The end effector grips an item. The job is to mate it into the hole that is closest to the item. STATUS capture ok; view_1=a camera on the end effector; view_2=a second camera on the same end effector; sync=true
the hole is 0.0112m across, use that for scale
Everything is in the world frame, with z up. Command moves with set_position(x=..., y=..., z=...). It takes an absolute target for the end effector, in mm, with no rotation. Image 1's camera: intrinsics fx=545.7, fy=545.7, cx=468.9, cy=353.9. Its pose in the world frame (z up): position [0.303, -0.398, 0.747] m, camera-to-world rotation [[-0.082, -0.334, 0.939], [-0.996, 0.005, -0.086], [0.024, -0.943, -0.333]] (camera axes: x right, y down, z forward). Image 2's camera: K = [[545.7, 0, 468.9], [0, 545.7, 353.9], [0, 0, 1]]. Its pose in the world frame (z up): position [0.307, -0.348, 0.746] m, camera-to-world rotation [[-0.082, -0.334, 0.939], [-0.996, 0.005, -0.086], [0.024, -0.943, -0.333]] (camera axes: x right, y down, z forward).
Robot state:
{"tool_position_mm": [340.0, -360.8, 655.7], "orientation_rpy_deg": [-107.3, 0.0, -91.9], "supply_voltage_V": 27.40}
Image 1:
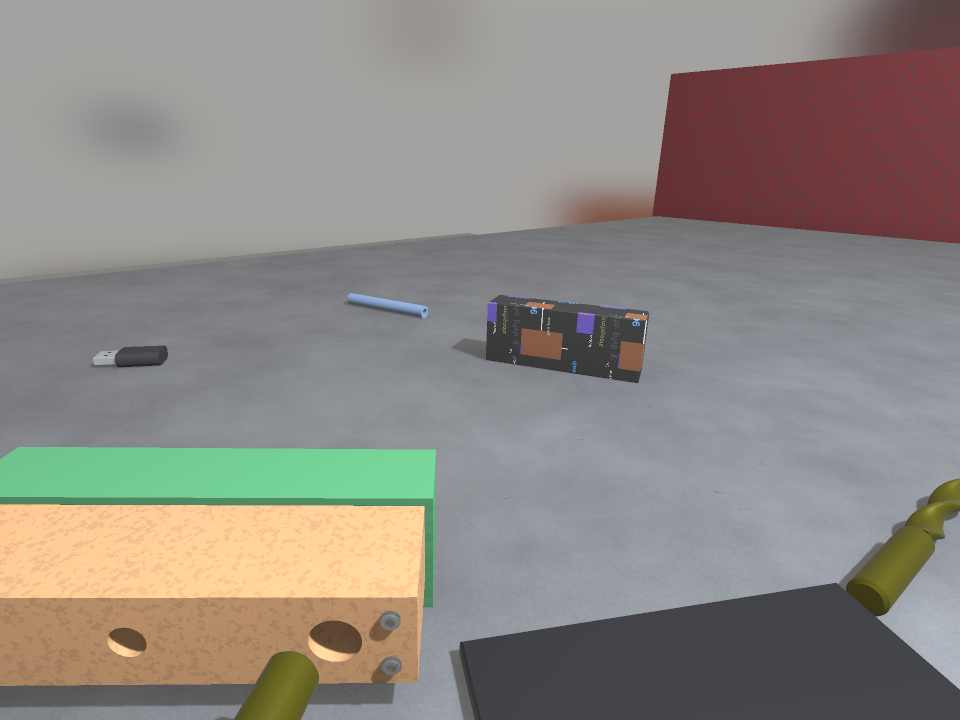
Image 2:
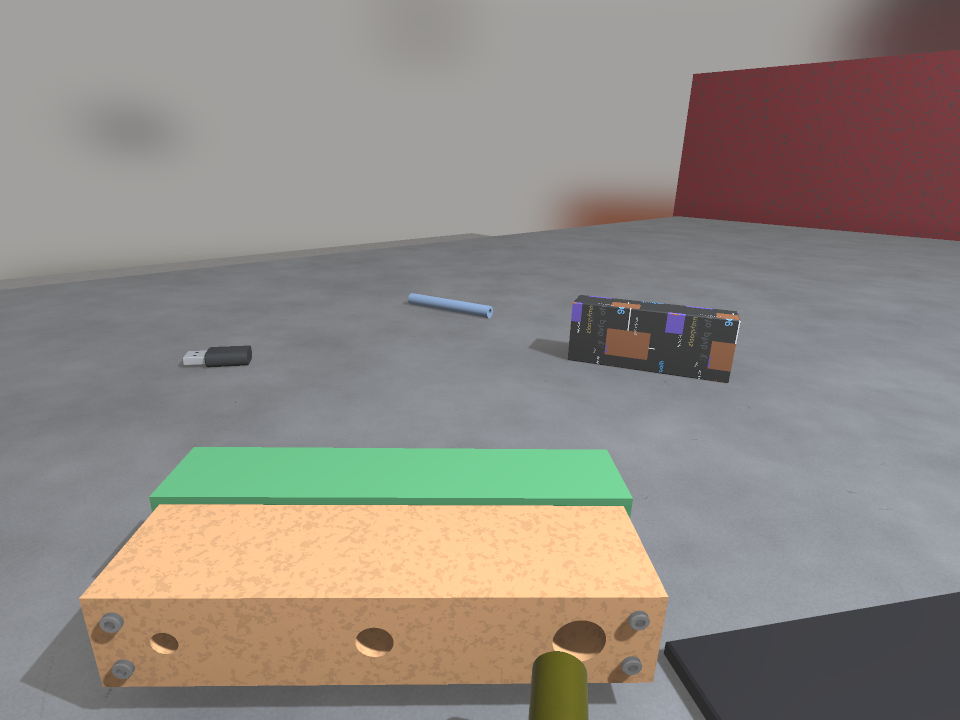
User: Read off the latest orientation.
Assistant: [-107.3, 0.0, -91.9]
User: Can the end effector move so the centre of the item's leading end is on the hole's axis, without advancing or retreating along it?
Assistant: set_position(x=339.7, y=-366.5, z=653.7)
